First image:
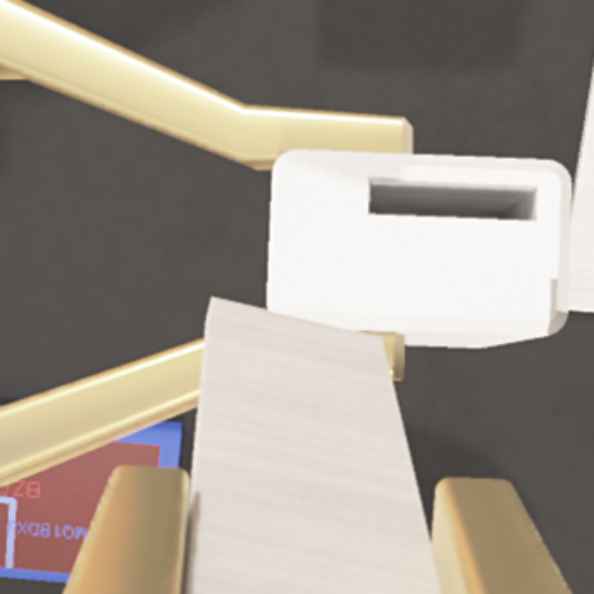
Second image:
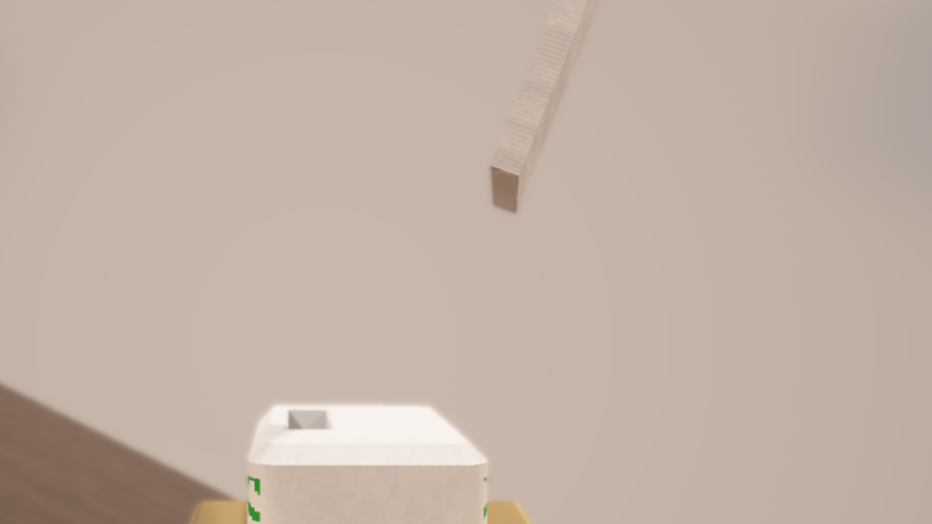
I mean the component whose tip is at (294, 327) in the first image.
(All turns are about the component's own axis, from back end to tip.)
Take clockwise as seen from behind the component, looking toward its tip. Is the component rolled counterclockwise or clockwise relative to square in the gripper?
clockwise
